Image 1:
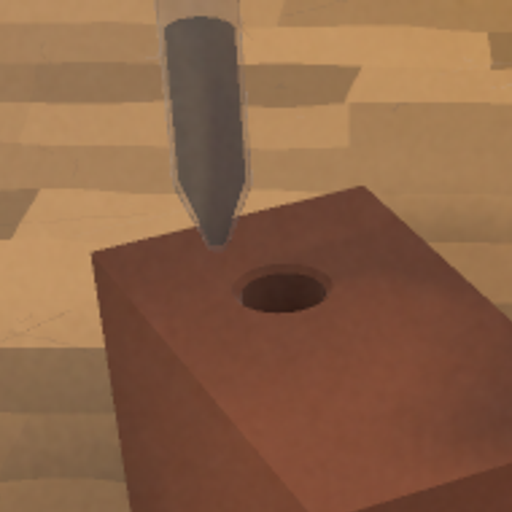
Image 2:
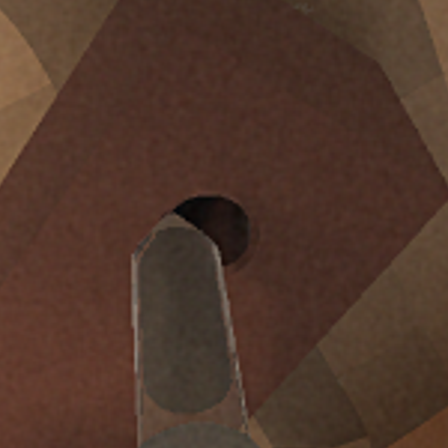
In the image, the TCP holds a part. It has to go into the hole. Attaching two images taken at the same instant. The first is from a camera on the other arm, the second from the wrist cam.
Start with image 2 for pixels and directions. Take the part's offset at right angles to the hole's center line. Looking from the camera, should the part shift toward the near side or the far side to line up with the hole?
Far side
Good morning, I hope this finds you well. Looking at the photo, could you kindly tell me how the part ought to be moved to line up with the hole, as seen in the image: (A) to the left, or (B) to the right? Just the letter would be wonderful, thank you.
B
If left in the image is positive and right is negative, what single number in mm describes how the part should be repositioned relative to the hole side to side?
-4 mm
